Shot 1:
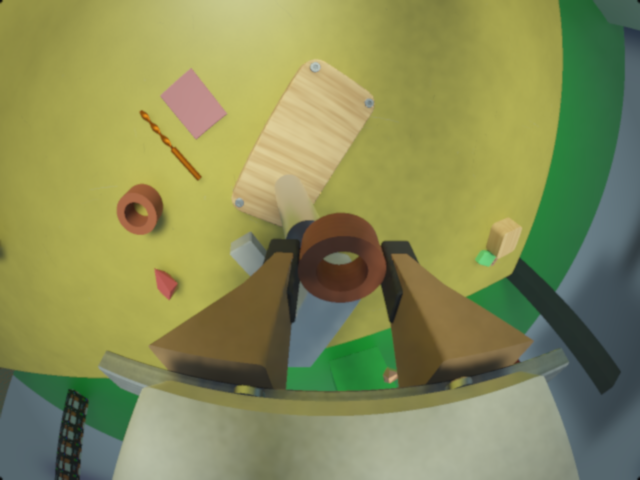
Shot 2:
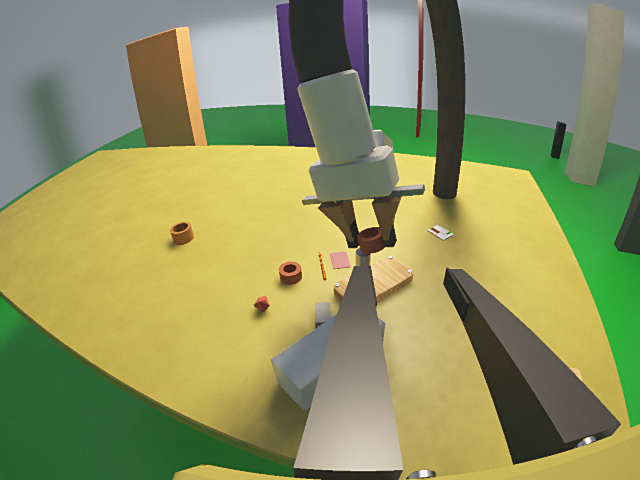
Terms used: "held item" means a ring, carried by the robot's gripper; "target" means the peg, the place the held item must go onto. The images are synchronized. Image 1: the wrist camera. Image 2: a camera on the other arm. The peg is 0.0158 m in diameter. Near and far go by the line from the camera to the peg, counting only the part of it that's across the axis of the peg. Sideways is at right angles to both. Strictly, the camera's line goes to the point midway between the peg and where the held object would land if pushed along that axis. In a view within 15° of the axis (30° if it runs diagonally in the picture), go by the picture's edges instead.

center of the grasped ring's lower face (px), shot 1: (340, 246)
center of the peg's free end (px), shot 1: (306, 238)
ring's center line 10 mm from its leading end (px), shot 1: (341, 264)
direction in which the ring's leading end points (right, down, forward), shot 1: [0.02, -0.55, 0.84]
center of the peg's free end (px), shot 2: (363, 251)
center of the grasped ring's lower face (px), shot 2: (373, 246)
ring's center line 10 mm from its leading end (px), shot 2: (371, 237)
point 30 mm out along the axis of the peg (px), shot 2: (364, 227)
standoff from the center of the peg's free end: 9 mm
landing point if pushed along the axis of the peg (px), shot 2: (373, 253)
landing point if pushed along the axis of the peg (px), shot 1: (332, 233)
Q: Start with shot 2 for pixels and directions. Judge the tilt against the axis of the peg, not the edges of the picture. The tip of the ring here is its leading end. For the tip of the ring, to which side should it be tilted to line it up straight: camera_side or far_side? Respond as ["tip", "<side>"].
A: ["tip", "far_side"]
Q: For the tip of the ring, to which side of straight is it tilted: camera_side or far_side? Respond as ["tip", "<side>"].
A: ["tip", "camera_side"]
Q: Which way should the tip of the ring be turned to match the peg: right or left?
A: Left
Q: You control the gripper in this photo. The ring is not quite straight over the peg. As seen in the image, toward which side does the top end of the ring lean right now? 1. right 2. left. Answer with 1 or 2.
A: 2
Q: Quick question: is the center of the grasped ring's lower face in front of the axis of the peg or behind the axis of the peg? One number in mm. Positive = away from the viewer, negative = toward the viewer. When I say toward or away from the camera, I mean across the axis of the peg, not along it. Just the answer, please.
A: -2
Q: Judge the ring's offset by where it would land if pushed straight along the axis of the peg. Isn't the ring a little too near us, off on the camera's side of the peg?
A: Yes
